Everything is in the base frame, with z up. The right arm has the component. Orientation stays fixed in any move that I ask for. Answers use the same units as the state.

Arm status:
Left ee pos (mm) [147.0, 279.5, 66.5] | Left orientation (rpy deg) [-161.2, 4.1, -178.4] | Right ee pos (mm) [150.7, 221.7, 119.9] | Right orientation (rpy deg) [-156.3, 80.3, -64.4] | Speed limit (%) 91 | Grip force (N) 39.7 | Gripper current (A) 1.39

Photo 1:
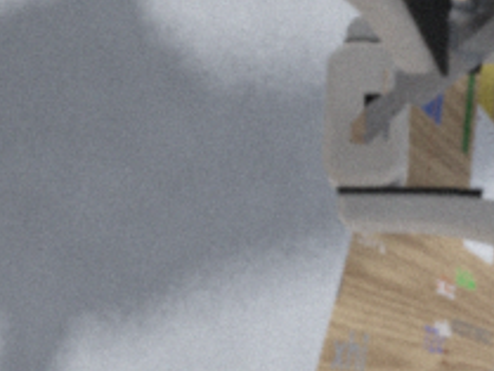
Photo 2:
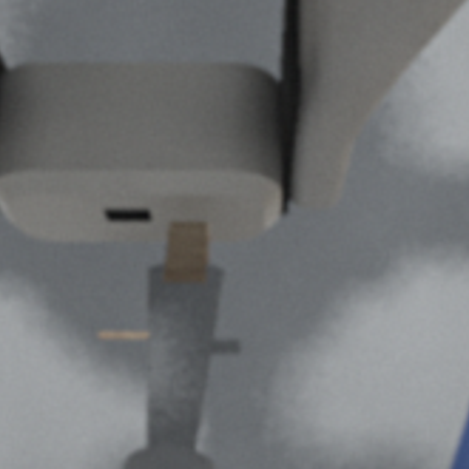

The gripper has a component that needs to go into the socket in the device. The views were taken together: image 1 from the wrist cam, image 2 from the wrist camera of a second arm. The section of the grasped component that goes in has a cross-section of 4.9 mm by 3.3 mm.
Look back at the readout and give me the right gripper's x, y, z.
[150.7, 221.7, 119.9]
